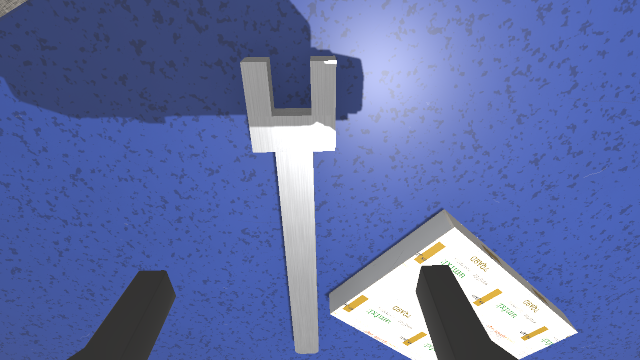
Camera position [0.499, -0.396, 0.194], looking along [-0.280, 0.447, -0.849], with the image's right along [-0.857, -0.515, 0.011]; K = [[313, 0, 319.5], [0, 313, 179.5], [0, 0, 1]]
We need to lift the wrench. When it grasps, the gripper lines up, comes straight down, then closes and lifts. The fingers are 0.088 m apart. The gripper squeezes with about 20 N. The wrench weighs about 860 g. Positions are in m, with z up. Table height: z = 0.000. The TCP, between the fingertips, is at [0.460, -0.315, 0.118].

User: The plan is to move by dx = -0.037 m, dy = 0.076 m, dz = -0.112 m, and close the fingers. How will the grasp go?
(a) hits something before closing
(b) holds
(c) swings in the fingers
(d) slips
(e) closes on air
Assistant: b

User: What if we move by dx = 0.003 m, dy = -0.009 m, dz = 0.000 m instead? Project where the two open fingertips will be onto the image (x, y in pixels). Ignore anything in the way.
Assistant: [170, 264] and [428, 260]

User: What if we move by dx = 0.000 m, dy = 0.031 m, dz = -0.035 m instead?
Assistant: [180, 263] and [357, 260]
